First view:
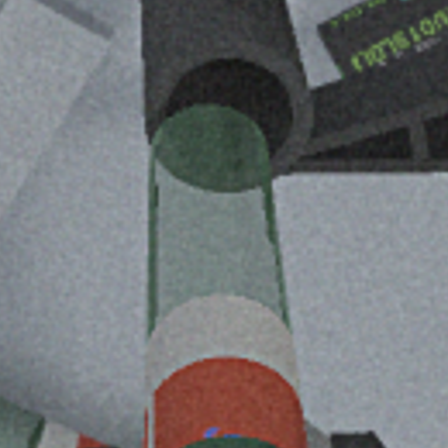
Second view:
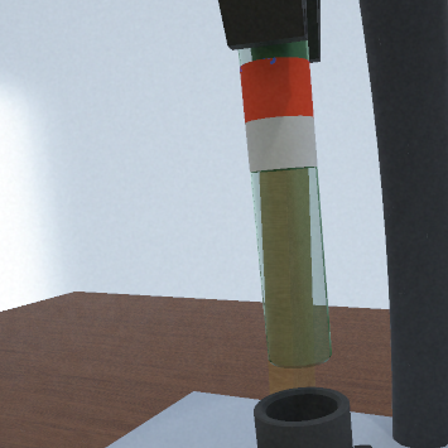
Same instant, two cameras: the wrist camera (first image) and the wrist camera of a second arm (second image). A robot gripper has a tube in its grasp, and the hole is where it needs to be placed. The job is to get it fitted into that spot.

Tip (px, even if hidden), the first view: x=208, y=155
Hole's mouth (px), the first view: x=229, y=119
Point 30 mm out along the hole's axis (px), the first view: x=243, y=219
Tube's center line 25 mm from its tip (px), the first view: x=213, y=245
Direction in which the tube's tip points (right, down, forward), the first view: [-0.03, -0.38, 0.93]
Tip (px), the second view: x=300, y=359
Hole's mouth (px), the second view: x=301, y=404
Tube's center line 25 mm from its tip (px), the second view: x=292, y=267
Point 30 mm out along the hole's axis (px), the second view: x=291, y=294
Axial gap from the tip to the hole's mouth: 11.2 mm
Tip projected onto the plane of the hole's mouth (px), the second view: x=304, y=398
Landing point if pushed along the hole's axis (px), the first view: x=204, y=120
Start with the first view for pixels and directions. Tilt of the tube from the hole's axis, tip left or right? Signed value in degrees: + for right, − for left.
1.4
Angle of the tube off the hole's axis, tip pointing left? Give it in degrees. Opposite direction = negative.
-1.4
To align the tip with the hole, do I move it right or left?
Right
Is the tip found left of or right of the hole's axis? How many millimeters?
3.7 mm left
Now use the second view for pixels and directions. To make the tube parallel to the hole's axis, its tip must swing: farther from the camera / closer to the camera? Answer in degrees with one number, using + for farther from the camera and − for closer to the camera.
1.4
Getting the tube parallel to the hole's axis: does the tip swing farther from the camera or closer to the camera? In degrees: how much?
1.4 degrees farther
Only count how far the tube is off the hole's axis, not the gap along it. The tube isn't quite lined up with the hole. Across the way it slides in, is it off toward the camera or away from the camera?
away
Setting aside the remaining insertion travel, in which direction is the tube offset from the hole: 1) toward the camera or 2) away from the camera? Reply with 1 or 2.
2
